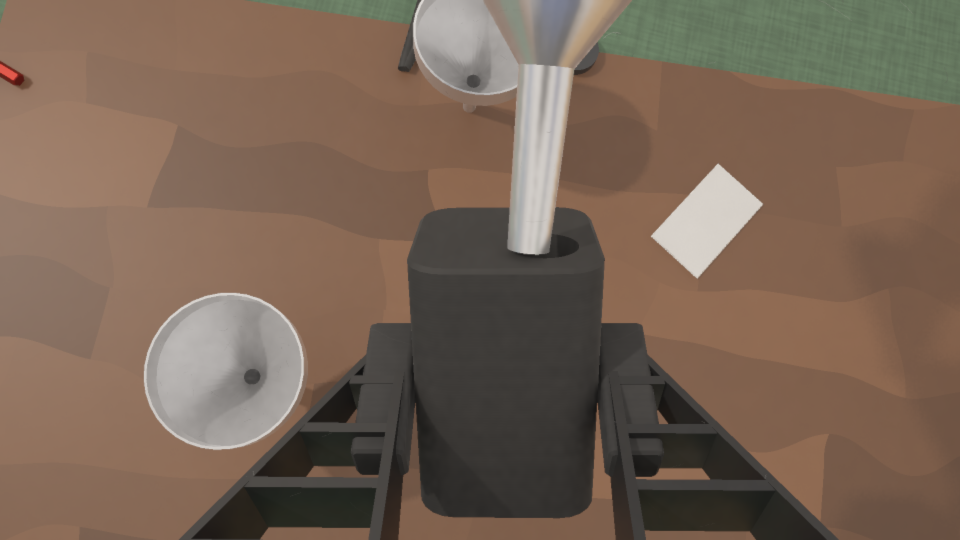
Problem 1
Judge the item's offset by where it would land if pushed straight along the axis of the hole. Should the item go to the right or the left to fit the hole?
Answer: It should go to the right.

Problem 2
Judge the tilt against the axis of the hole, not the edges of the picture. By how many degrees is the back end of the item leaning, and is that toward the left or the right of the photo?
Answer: 5°, toward the right.

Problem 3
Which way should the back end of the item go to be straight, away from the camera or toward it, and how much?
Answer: Toward the camera, 9 degrees.

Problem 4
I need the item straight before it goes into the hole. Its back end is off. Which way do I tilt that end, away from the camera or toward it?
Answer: Toward the camera.

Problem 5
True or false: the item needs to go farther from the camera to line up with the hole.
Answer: True
